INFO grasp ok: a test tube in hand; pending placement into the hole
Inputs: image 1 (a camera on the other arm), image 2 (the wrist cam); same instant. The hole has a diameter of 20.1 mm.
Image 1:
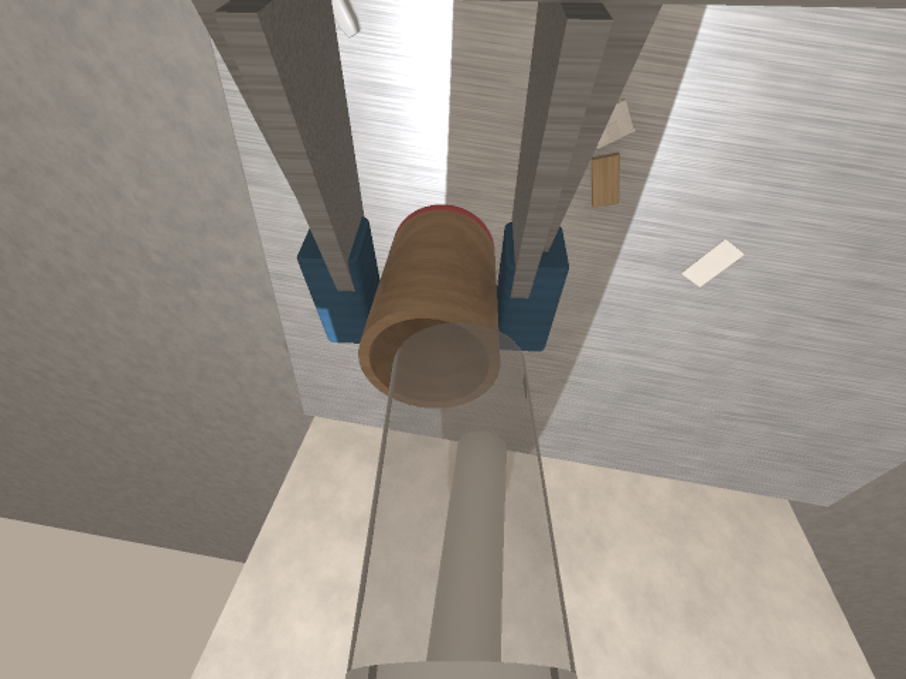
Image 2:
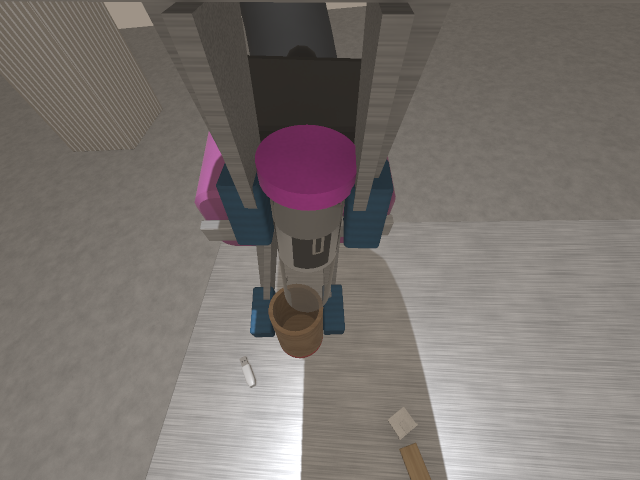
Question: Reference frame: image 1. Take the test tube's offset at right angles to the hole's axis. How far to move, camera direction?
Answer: 5.6 mm away from the camera.

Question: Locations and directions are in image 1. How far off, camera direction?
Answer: 5.6 mm too close to the camera.

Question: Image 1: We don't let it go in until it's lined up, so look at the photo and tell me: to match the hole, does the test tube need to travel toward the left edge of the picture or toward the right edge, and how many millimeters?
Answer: Toward the left edge, 4.7 mm

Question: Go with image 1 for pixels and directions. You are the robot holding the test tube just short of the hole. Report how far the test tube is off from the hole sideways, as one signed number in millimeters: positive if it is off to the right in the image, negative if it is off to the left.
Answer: +4.7 mm

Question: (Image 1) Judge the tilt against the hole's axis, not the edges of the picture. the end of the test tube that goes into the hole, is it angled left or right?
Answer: left

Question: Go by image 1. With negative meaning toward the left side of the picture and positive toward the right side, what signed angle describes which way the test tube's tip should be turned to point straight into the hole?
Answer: +3°

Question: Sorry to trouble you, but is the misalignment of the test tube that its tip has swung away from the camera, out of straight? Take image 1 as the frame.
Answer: No
